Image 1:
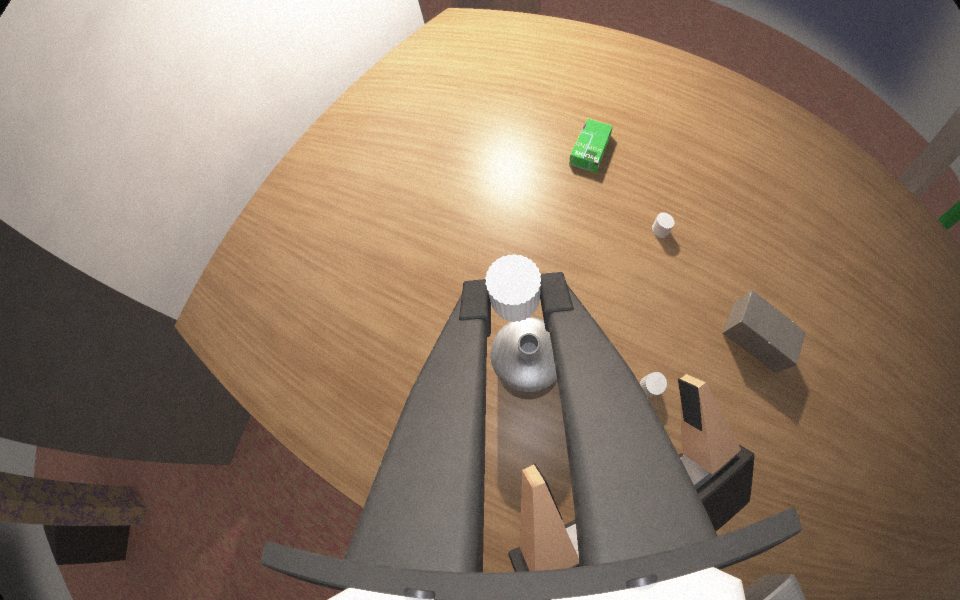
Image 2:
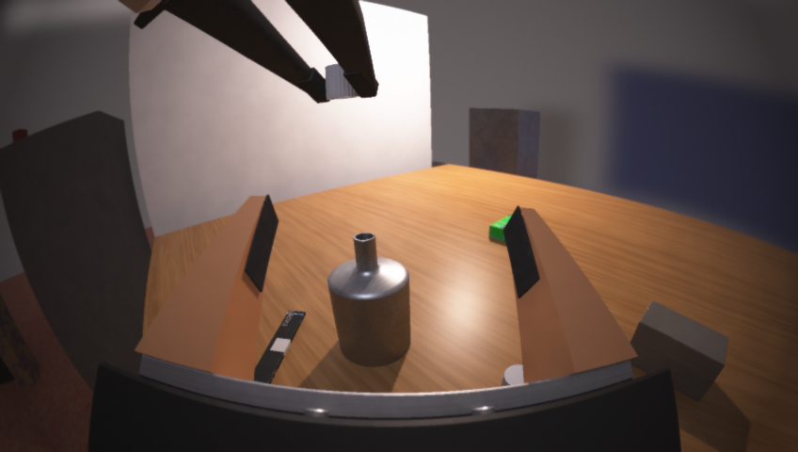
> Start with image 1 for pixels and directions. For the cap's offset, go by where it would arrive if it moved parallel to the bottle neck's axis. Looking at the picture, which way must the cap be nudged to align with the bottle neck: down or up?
Up

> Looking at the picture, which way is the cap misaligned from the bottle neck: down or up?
Down

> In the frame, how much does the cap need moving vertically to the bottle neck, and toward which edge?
3 mm, toward the top edge

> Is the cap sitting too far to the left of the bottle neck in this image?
Yes

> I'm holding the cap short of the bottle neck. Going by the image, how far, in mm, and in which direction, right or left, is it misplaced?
5 mm, left
